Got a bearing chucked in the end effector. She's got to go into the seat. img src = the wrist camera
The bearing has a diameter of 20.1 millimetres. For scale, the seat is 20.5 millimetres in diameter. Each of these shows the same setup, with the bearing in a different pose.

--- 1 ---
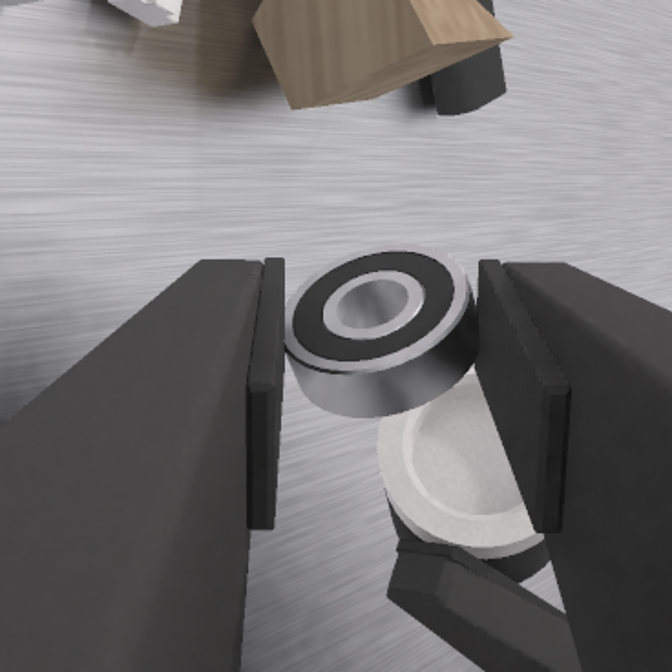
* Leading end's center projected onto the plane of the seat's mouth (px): (413, 500)

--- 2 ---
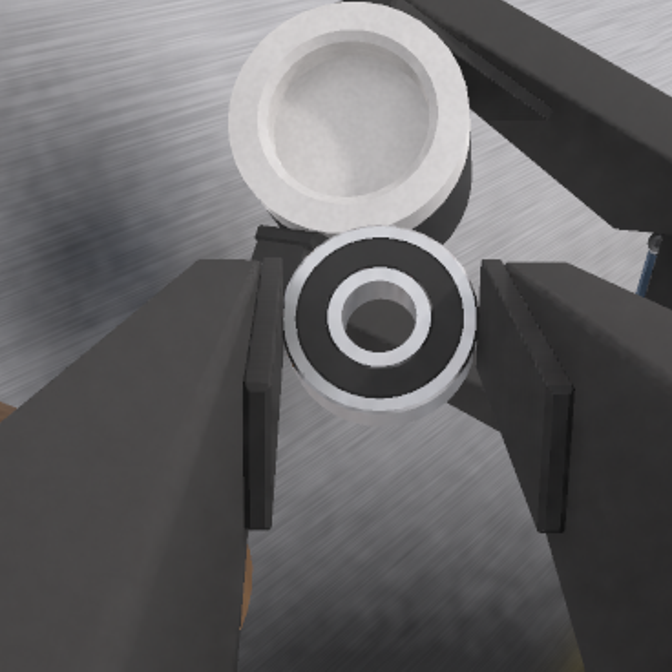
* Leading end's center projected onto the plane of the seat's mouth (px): (392, 351)

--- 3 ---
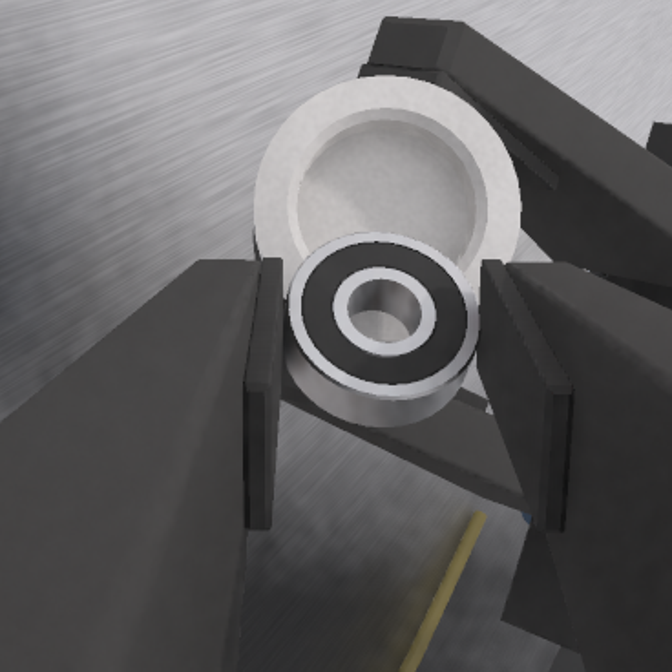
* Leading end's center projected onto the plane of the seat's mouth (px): (369, 344)
